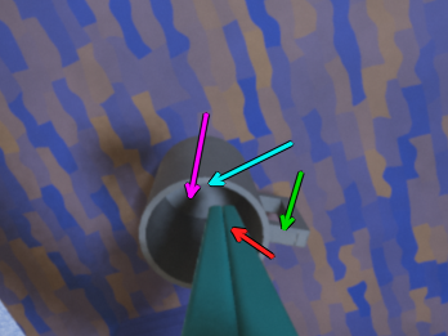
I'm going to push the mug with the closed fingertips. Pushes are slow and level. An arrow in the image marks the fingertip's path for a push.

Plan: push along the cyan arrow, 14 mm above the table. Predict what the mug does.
It slides, and turns counterclockwise by about 20° (seen from above).
